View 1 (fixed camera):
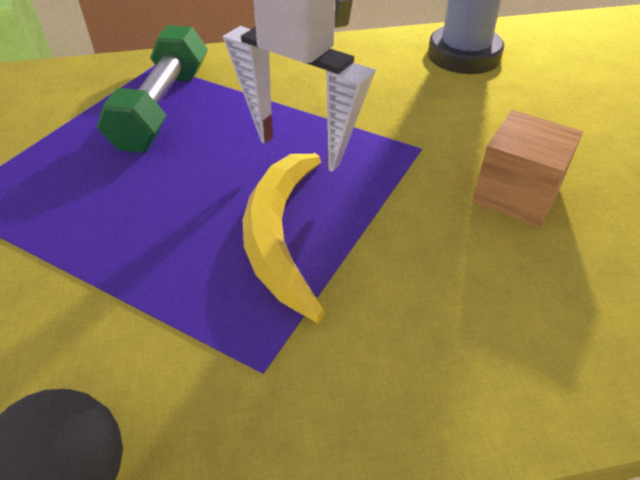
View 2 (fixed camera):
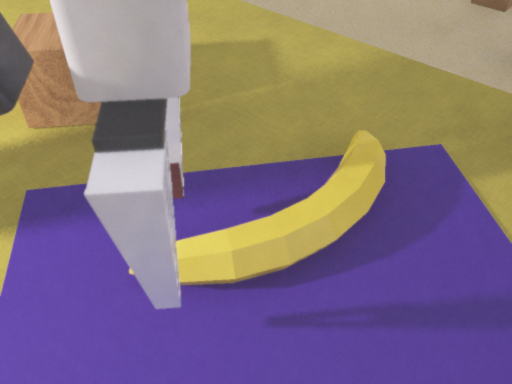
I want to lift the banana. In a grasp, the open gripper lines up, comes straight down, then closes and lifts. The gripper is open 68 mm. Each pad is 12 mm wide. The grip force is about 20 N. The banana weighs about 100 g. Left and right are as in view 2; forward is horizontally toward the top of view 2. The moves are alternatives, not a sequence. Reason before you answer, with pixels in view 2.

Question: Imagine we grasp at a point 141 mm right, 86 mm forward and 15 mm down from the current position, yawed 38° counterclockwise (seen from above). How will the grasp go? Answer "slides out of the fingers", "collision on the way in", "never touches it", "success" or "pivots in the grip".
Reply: Open fingertips: (361, 137) and (447, 185)
Their height above the table: 10 mm
Way in: a finger hits the banana at (358, 134).
Answer: collision on the way in

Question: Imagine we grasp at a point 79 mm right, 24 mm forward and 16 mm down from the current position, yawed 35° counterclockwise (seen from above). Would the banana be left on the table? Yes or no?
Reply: Open fingertips: (277, 199) and (361, 265)
Their height above the table: 9 mm
Way in: clear.
The fingers overlap it by 19 mm from their tips.
Width at the pads: 32 mm
Once gripped, the pads press on it head-on.
Weight: about 100 g
Center of mass: (301, 214), 11 mm horizontally from the middle of where it's gripped
The pads can hold that.
Answer: No

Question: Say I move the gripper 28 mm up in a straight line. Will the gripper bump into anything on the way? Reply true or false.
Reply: Path of the gripper's tip: (171, 244) to (164, 205)
Height above the table: 25 mm to 53 mm
Nothing is in the way.
Answer: false
